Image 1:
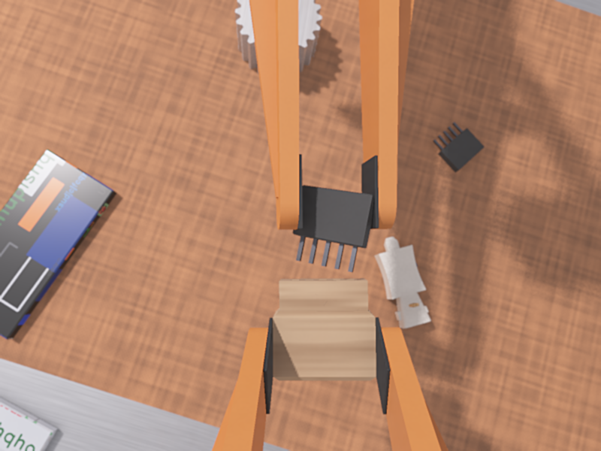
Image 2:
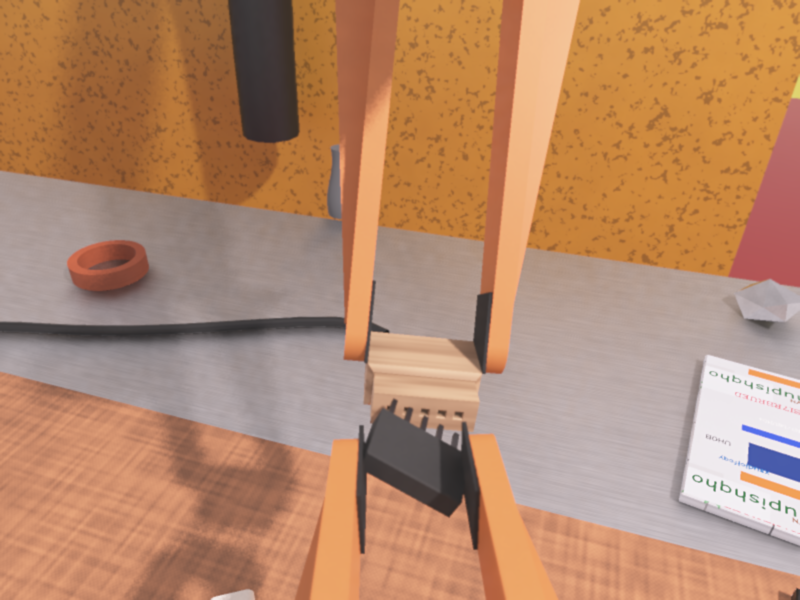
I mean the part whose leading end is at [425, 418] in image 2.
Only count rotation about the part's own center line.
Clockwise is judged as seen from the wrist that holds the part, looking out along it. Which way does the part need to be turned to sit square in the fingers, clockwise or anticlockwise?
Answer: anticlockwise
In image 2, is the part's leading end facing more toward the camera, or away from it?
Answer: away
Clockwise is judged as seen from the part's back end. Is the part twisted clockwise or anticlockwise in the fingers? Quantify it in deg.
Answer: clockwise, 29°
